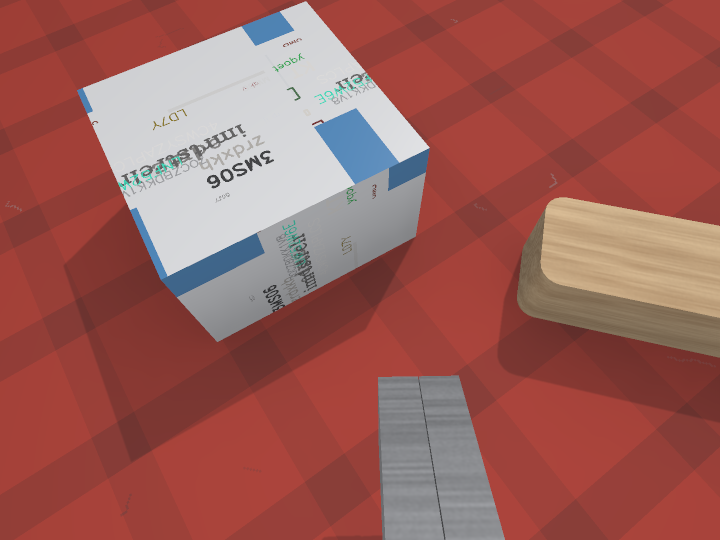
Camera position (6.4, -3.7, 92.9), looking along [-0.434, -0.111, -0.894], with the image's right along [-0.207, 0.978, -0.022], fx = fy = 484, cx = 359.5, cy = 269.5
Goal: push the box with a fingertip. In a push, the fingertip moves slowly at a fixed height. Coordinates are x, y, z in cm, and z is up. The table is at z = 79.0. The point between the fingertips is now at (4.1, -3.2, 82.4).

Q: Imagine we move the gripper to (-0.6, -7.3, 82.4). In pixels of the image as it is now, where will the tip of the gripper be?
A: (289, 195)

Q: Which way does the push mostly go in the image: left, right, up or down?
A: up

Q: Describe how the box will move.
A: It slides along with almost no turn.

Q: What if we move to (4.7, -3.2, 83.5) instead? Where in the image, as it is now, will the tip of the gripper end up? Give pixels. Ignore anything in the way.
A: (416, 422)

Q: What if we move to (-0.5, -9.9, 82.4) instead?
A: (196, 183)

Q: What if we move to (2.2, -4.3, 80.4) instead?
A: (379, 339)

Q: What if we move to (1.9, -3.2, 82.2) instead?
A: (430, 311)

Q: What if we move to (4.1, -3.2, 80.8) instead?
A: (410, 416)

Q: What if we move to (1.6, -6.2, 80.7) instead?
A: (316, 300)
